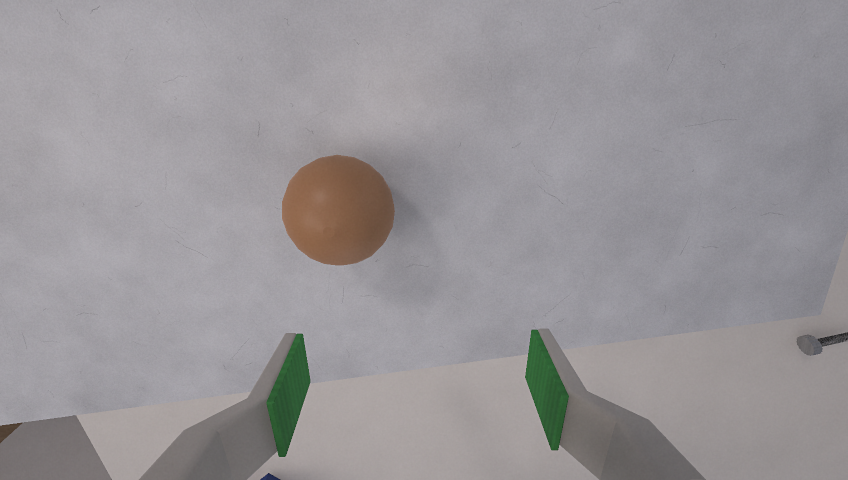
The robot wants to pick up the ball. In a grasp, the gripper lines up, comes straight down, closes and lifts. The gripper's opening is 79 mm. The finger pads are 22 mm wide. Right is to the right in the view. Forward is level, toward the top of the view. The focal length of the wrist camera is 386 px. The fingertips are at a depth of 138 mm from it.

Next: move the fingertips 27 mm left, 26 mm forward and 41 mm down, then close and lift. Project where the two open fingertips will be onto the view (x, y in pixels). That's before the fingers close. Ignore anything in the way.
(260, 244) and (445, 241)

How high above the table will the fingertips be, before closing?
41 mm

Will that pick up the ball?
No.

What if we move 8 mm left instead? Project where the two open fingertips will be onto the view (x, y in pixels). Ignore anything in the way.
(285, 358) and (506, 353)

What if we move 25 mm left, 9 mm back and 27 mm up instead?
(203, 444) and (466, 438)

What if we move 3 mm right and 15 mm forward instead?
(309, 322) and (539, 318)

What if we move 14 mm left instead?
(267, 358) and (488, 354)

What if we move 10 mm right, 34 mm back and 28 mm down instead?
(352, 374) and (524, 370)

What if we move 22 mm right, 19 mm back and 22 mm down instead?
(377, 357) and (559, 354)

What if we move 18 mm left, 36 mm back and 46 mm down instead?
(303, 351) and (460, 348)

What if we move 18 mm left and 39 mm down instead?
(288, 299) and (465, 296)
